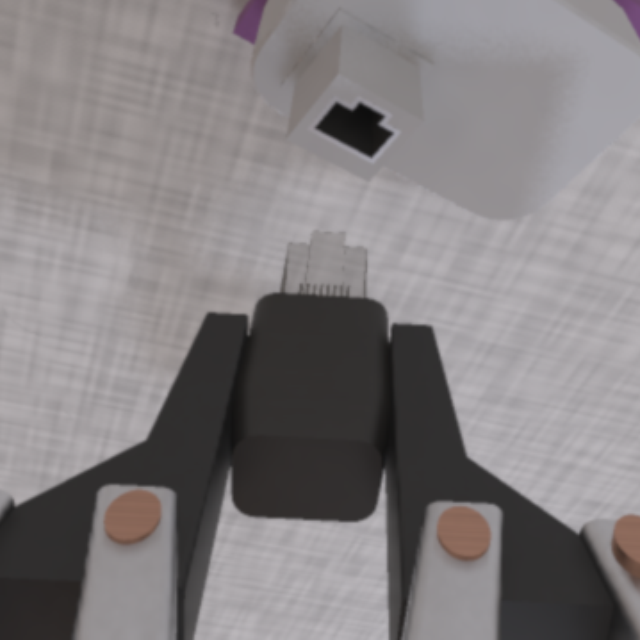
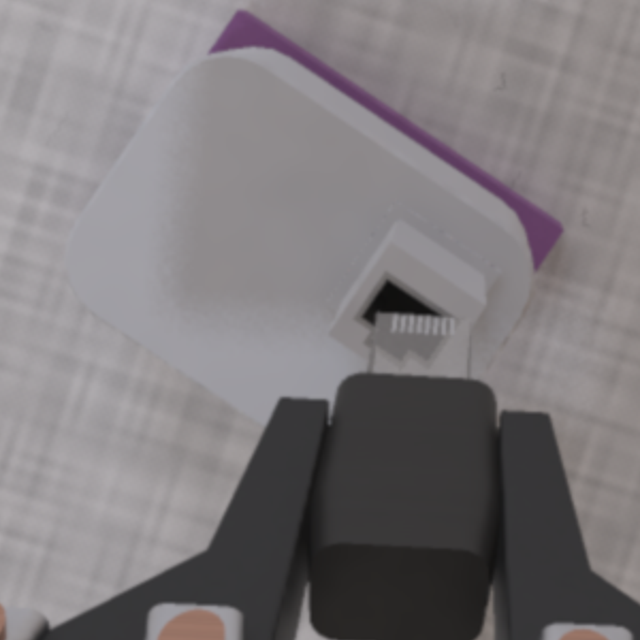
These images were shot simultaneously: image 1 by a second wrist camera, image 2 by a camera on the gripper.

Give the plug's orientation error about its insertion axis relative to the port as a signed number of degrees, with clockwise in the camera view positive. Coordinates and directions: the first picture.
-29.8°
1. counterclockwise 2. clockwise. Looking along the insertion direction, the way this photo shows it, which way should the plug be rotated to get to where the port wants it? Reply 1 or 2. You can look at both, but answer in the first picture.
2
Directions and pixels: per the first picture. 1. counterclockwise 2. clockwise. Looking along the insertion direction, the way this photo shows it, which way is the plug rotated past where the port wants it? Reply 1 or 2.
1
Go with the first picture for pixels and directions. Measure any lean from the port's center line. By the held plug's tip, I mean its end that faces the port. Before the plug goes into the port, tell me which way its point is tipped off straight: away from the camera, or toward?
Away
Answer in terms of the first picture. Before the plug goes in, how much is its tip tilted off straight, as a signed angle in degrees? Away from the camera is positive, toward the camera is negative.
+14.6°
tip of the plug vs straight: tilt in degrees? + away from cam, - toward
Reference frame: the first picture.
+14.6°
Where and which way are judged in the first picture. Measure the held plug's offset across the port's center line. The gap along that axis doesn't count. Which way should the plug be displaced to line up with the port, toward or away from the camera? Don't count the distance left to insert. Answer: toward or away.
toward
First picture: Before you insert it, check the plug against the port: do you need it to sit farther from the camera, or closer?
Closer
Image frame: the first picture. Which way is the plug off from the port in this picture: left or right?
left
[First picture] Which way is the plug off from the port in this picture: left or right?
left
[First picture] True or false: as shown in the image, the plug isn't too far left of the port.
False
